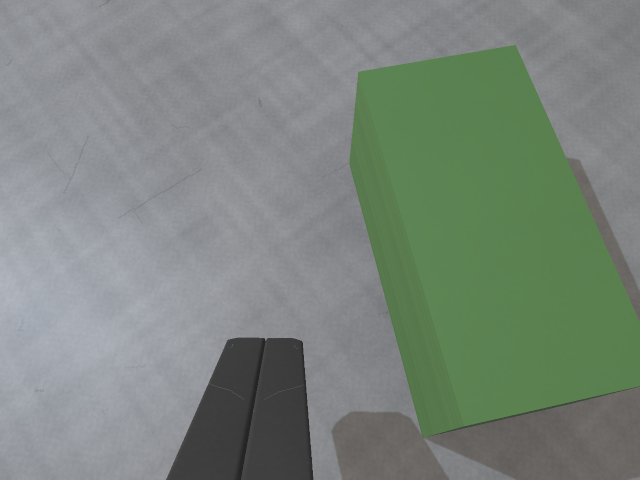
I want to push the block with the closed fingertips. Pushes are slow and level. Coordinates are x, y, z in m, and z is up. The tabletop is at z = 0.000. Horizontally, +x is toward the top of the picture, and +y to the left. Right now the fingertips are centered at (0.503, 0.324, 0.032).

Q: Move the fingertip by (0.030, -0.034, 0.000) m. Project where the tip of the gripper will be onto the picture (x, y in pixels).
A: (439, 205)

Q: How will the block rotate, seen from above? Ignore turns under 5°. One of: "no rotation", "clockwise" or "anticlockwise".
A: clockwise

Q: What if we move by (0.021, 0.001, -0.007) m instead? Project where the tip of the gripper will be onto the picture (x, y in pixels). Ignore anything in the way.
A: (266, 257)

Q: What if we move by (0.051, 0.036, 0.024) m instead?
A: (64, 36)

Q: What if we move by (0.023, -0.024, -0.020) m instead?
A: (381, 271)

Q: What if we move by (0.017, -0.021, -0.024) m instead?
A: (365, 298)
